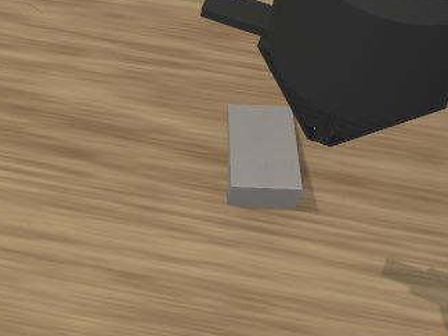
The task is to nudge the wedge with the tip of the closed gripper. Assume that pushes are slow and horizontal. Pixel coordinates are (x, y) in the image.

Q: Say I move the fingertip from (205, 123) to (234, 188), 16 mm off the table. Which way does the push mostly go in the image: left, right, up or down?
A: down

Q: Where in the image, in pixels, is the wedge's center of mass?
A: (262, 162)

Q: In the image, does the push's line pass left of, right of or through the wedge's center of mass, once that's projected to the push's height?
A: Left of it

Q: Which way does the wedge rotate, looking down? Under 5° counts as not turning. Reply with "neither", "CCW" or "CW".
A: CCW
